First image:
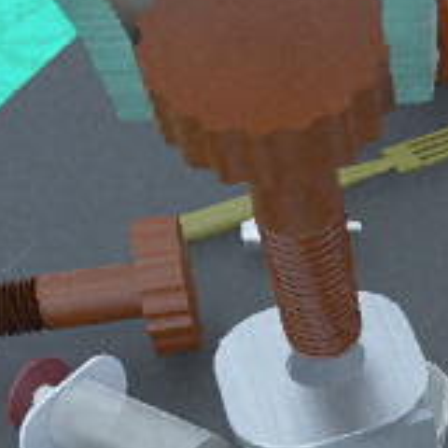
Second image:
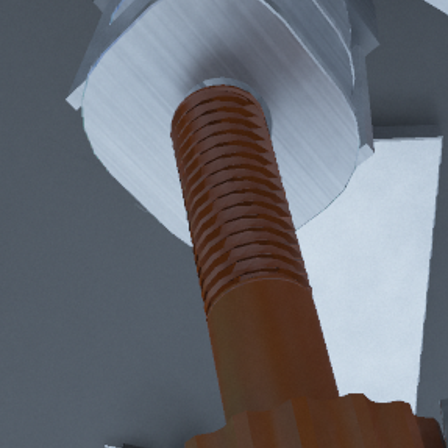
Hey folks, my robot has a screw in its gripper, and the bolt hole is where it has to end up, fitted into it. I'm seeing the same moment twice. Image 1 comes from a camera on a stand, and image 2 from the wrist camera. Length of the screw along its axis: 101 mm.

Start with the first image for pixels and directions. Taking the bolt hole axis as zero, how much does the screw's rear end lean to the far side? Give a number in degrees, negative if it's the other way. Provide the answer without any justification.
-18
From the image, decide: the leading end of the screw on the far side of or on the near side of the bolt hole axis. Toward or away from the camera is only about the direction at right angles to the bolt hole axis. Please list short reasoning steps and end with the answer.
The first image: leading end at [323, 328], bolt hole at [325, 360]
The second image: leading end at [217, 124], bolt hole at [224, 126]
Let g be the gap along the axis, d the offset away from the first image's camera, and s the offset to the right in the first image
s ≈ 1.5 mm
In the first image it looks 7.7 mm out along the axis: 0.77 g + 0.64 d = 7.7
In the second image it looks 0.0 mm out along the axis: 0.43 g - 0.62 d - 0.66 s = 0.0
Solving: g = 7.2 mm, d = 3.4 mm
Answer: far side
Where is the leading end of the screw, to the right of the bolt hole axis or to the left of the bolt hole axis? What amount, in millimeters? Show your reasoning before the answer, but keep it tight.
Leading end at [323, 328], bolt hole at [325, 360]
Gap along the axis ≈ 7.2 mm
Pushed straight in, it lands at [329, 350]
Its miss has a component of 5.9 px right
Scale that way ≈ 4.01 px/mm
Offset = 5.9 / 4.01 = 1.5 mm
Answer: right, 1.5 mm
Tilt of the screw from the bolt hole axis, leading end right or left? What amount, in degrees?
left, 1°
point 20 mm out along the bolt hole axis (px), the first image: [309, 297]
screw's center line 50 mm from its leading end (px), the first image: [297, 203]
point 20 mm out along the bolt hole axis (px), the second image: [218, 172]
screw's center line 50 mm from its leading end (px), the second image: [260, 312]
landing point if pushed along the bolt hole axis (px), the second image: [220, 109]
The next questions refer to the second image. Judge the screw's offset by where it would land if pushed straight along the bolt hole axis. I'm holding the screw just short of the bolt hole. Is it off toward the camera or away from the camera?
It's off toward the camera.
